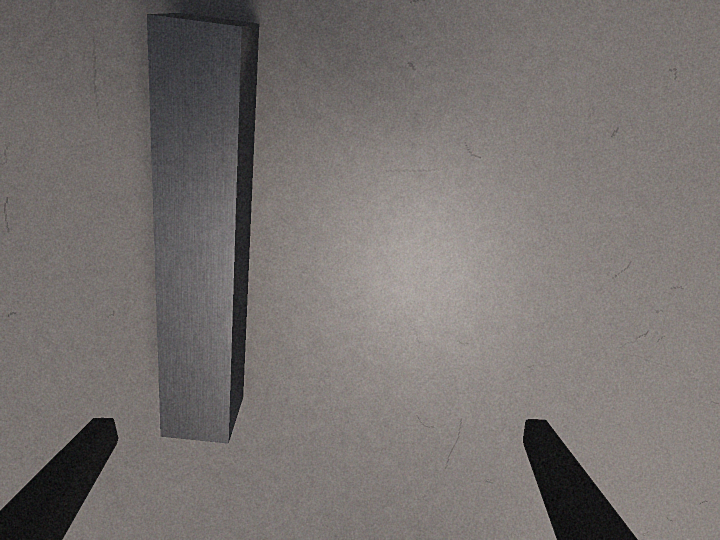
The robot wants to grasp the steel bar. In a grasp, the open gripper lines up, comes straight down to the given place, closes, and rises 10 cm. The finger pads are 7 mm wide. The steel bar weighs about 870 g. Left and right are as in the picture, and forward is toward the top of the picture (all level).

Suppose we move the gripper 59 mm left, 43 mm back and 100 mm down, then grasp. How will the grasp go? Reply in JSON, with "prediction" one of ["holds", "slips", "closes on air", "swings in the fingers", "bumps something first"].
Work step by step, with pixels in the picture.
Open fingertips: [87, 343] and [295, 343]
Their height above the table: 10 mm
Way in: clear.
The fingers overlap it by 18 mm from their tips.
Width at the pads: 27 mm
Once gripped, the pads press on it about 10° from head-on.
Weight: about 870 g
Center of mass: [205, 248], 42 mm horizontally from the middle of where it's gripped
That's more twist than the pads can resist.
Answer: {"prediction": "swings in the fingers"}
